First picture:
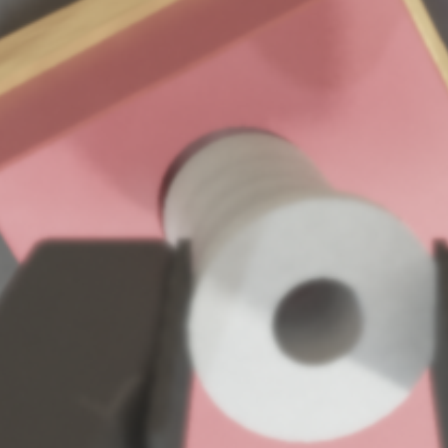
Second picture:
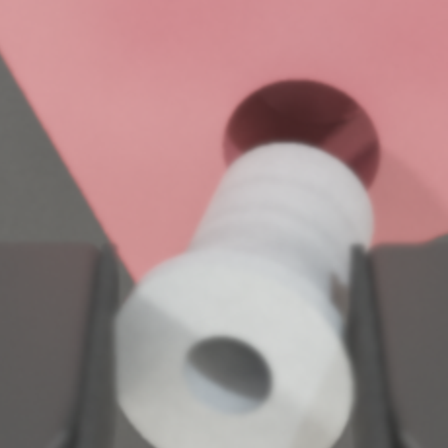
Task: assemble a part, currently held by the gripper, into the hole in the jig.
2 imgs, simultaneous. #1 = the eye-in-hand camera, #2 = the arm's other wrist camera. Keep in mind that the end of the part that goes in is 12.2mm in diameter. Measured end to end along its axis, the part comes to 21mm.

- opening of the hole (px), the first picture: (239, 204)
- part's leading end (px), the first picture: (247, 214)
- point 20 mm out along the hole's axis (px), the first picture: (266, 303)
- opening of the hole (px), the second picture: (301, 150)
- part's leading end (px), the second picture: (293, 215)
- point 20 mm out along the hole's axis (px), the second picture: (276, 285)
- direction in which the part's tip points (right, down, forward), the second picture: [0.23, -0.36, 0.90]
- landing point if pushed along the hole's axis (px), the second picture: (301, 170)
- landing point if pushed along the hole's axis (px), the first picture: (238, 182)
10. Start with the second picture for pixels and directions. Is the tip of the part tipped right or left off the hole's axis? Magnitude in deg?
6.6° right
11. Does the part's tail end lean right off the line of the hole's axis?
no
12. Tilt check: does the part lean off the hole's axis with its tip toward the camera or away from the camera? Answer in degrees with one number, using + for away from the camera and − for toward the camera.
-1.4
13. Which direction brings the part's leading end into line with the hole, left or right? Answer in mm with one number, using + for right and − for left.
-0.3
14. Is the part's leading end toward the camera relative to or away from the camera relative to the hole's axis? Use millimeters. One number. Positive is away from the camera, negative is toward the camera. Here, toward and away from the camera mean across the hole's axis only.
1.8
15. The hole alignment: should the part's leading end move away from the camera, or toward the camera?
toward
